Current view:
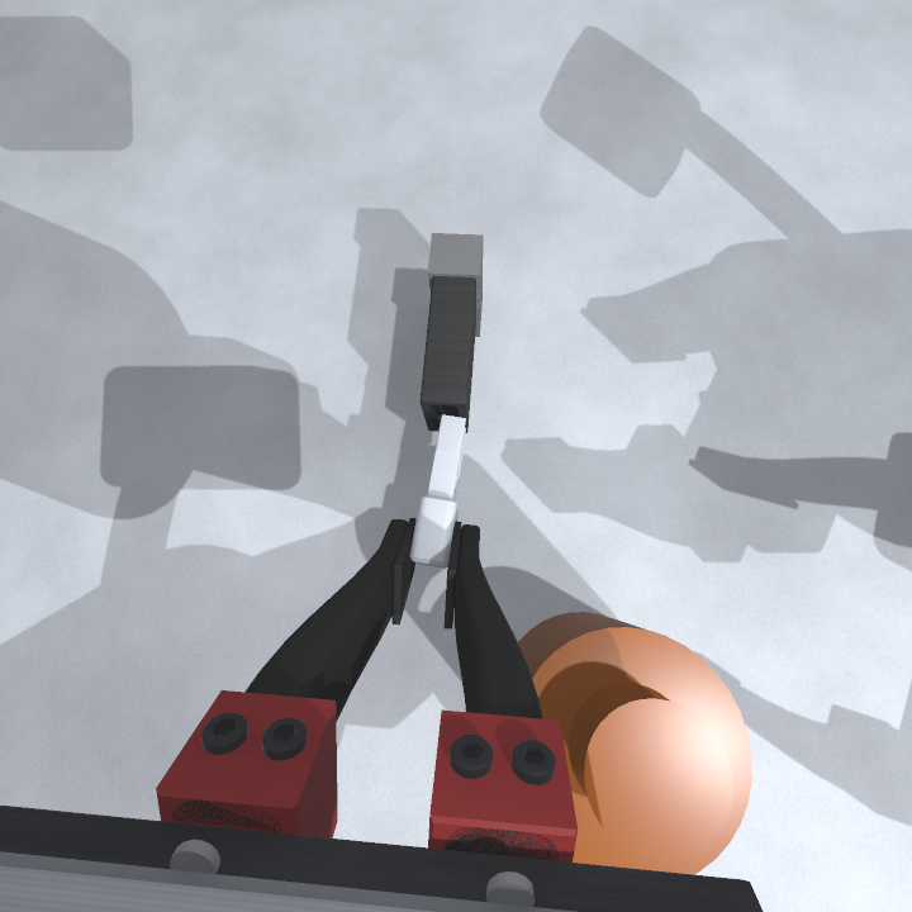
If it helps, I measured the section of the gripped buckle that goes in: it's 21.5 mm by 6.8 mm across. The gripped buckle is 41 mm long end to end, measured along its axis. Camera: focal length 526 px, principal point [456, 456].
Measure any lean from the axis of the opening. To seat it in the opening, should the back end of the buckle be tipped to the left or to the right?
right

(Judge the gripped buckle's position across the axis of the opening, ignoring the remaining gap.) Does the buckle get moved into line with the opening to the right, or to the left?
left
